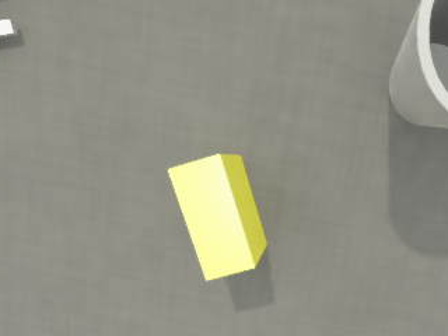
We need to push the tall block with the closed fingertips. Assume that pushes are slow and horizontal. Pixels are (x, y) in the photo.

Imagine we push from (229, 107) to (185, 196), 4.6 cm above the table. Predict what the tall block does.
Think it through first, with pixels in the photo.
In the photo, it goes mostly down.
The center of mass is at (224, 212). Projected to the push's height, it's at (219, 215).
The push's line passes left of the center of mass.
Pushing down, left of the center of mass, turns it counterclockwise.
Answer: It slides, and turns counterclockwise by about 35° (seen from above).
